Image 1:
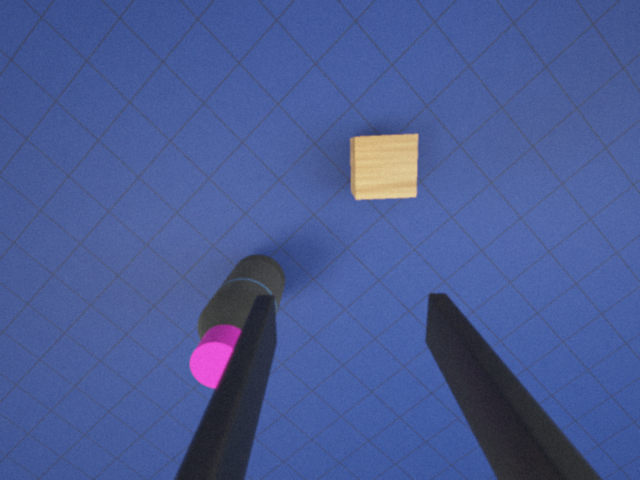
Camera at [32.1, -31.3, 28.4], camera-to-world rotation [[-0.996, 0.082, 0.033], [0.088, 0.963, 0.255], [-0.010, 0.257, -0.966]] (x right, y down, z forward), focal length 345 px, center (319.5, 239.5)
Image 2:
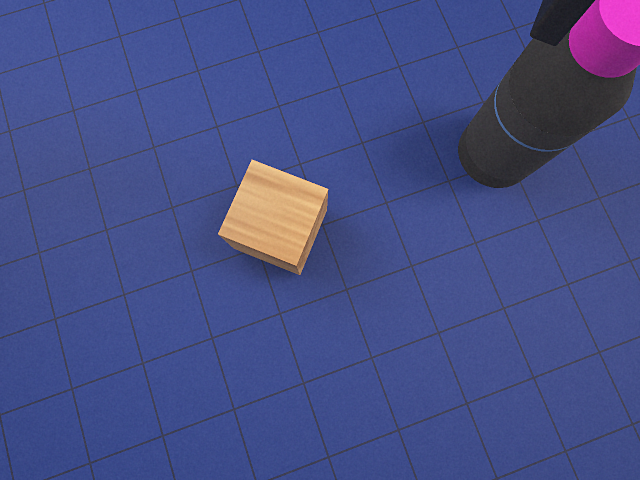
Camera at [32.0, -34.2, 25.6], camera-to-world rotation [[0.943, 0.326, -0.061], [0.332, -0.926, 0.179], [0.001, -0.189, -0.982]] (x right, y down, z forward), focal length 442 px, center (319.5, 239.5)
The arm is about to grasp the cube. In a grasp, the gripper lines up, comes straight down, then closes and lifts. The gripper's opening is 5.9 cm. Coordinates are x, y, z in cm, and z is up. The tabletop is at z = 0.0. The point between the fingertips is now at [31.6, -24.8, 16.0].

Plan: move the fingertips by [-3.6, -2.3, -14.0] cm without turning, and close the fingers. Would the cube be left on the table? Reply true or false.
false
